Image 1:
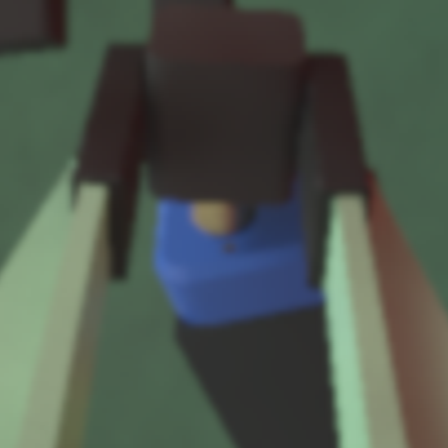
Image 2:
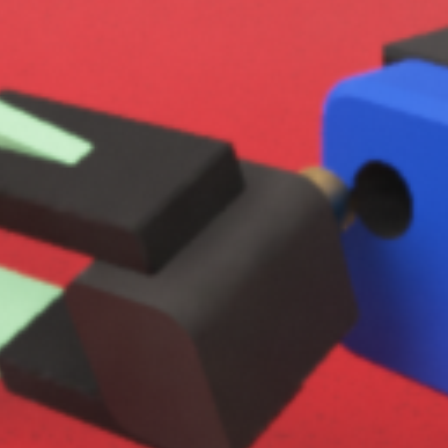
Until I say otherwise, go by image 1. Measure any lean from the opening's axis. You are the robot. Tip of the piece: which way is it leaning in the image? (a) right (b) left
b
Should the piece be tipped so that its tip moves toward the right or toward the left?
Its tip should move toward the right.
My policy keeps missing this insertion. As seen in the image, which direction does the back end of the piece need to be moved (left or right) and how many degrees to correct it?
Left, 20 degrees
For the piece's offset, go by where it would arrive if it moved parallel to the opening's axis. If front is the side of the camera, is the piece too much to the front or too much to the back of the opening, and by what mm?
Too much to the front, 5 mm.
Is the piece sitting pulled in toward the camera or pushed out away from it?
Pulled in toward the camera, 5 mm.
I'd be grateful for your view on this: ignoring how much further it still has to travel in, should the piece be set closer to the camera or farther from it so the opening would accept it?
farther
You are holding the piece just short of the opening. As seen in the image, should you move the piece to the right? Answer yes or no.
Yes
